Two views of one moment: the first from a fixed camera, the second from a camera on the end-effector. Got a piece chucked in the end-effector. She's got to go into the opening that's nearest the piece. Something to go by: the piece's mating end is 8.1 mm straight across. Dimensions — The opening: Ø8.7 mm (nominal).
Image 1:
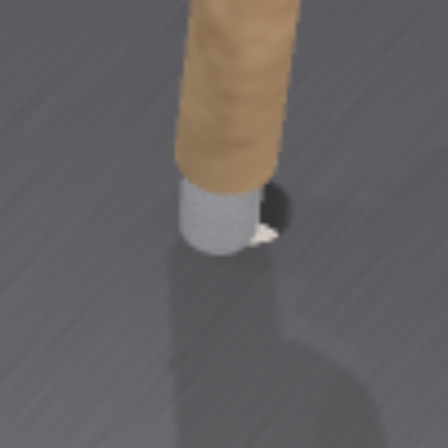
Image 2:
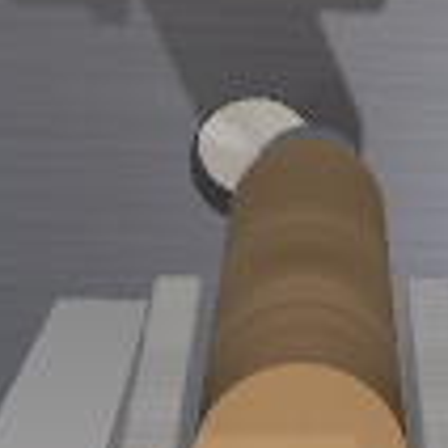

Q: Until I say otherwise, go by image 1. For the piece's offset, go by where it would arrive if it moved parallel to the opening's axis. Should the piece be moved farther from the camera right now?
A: Yes

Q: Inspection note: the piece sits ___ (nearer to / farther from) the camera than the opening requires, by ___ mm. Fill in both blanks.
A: Nearer to, 2.7 mm

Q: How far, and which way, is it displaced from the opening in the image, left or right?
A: 3.0 mm left

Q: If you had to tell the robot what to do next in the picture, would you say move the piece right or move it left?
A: I'd say move it right.
